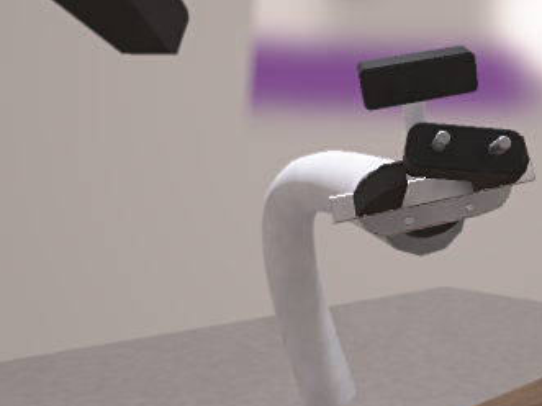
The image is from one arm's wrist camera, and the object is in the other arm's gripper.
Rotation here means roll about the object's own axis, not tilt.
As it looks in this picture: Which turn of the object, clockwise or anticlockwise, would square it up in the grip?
anticlockwise
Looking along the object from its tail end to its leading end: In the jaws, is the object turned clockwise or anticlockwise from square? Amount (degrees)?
anticlockwise, 16.0 degrees
